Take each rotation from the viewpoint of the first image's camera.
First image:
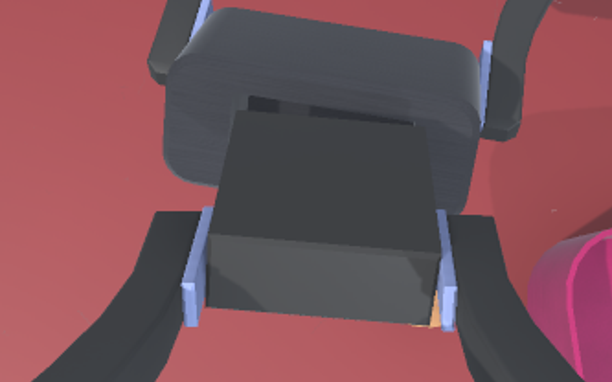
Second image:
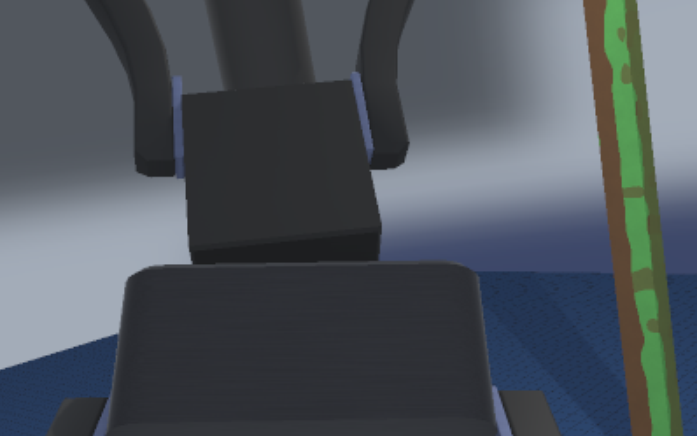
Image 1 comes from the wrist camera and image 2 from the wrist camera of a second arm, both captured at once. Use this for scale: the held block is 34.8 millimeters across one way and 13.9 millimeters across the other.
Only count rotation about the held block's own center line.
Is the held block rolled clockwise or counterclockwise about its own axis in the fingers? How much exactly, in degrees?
5 degrees clockwise
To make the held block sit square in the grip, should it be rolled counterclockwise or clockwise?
counterclockwise
